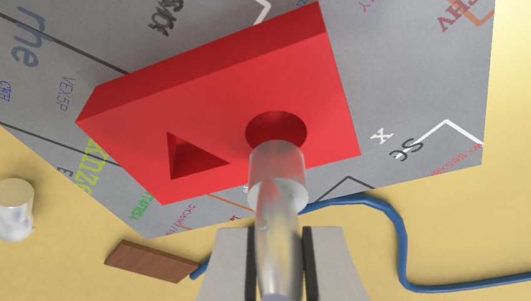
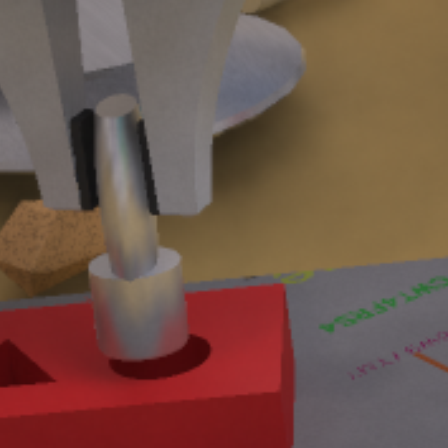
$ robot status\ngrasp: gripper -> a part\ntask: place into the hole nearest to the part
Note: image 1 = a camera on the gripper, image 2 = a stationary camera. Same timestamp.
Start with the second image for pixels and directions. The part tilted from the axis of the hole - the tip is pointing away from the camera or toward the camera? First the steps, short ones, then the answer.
Tip at (143, 343)
30 mm back along its center line: (123, 172)
If it were straight, that would be at (117, 176)
The difference has a component of 4.1 px away from the camera
At about 2.24 px/mm, that's 4.1 / 2.24 = 1.8 mm
Its rear end leans asin(1.8 / 30) = 3° that way, so its tip points toward the camera
=> Toward
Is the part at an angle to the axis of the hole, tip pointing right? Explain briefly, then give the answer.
Tip at (143, 343)
30 mm back along its center line: (123, 172)
If it were straight, that would be at (117, 176)
The difference has a component of 6.7 px right
At about 6.2 px/mm, that's 6.7 / 6.2 = 1.1 mm
Its rear end leans asin(1.1 / 30) = 2° that way, so its tip points left
=> No
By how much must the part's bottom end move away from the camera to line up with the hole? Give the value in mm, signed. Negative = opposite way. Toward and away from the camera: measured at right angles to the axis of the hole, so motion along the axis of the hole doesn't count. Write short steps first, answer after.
The second image: tip at (143, 343), hole at (160, 355)
The first image: tip at (276, 159), hole at (276, 134)
Let g be the gap along the axis, d the offset away from the second image's camera, and s the offset to the right in the second image
s ≈ -2.4 mm
In the second image it looks 2.4 mm out along the axis: 0.9 g + 0.44 d = 2.4
In the first image it looks 6.9 mm out along the axis: 0.69 g - 0.65 d - 0.33 s = 6.9
Solving: g = 4.8 mm, d = -4.3 mm
=> 4.3
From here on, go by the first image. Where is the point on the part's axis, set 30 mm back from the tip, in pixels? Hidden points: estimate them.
(279, 255)
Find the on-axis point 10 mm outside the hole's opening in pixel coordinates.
(276, 161)
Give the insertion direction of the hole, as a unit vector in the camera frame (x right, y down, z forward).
[0.00, -0.72, 0.70]
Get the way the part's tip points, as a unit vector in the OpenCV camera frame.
[0.00, -0.67, 0.74]
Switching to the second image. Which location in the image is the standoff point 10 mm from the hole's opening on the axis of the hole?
(151, 302)
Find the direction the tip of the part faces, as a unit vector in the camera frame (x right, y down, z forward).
[0.09, 0.94, 0.32]
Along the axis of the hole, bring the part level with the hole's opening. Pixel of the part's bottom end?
(147, 369)
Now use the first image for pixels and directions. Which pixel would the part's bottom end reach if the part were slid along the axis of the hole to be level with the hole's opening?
(276, 147)
